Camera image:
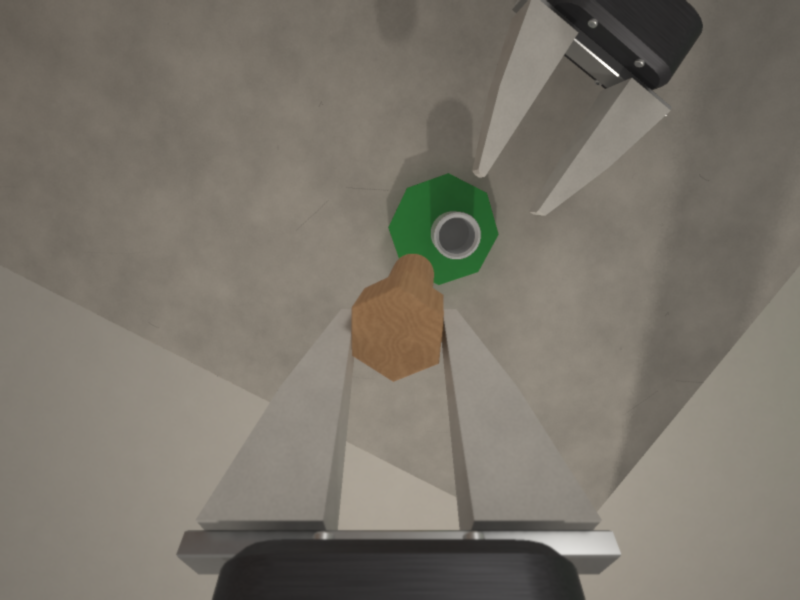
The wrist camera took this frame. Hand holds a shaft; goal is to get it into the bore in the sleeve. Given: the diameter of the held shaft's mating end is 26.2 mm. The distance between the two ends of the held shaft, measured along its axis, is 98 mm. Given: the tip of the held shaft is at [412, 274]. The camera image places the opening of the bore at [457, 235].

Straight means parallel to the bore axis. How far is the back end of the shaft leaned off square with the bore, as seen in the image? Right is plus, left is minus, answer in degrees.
-5.2°
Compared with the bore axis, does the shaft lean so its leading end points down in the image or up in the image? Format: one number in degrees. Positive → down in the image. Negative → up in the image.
-4.2
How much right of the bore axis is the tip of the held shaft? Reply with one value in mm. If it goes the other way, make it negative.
-33
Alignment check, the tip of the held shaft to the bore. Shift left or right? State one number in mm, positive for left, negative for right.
-33
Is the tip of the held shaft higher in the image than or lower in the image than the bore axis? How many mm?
Lower, 21 mm
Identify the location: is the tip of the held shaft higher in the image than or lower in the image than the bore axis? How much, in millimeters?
Lower, 21 mm
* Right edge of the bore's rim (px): [475, 236]
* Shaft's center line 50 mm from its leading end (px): [406, 298]
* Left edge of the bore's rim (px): [438, 235]
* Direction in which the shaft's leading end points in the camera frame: [0.10, -0.30, 0.95]
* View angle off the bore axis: 8.9°
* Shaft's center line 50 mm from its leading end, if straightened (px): [415, 291]
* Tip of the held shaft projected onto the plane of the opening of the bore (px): [411, 264]
